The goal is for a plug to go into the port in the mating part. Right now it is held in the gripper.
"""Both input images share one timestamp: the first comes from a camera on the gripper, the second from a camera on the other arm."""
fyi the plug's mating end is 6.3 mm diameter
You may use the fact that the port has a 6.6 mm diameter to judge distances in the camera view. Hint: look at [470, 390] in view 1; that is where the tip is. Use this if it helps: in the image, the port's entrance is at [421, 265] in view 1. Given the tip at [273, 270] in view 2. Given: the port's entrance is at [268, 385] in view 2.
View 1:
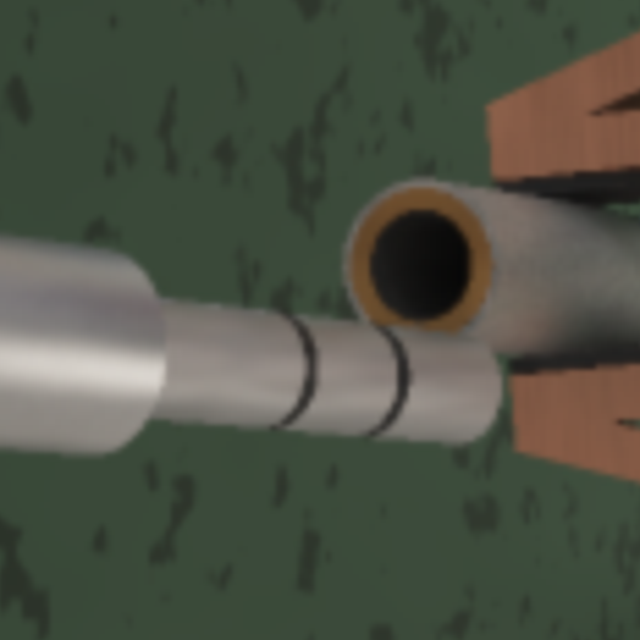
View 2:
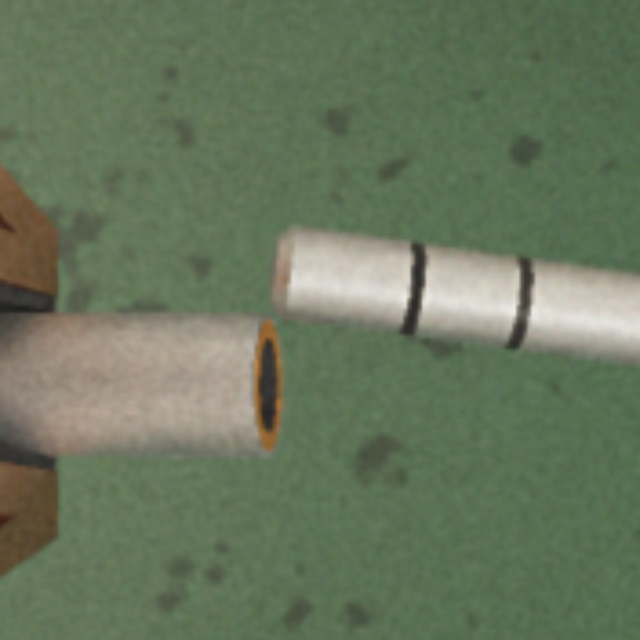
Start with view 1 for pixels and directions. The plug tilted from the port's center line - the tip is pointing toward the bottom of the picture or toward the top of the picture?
Down
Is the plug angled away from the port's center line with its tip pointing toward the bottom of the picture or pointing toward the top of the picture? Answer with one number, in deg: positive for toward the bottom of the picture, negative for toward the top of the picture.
+2
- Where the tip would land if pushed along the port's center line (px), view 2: [261, 270]
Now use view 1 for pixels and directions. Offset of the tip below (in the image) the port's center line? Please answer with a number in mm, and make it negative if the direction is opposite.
+7.1
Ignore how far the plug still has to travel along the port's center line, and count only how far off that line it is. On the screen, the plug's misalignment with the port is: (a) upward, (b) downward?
(b) downward
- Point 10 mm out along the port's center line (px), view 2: [410, 386]
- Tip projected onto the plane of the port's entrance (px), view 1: [475, 390]
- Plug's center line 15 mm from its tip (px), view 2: [487, 299]
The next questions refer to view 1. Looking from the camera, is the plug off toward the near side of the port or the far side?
Near side
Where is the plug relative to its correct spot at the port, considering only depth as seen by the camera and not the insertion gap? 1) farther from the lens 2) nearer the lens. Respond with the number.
2
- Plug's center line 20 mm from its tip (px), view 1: [230, 366]
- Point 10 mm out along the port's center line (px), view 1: [351, 258]
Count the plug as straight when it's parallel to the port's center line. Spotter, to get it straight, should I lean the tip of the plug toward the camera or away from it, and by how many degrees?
Away from the camera, 18°
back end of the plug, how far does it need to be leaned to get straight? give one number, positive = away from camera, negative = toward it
-18°
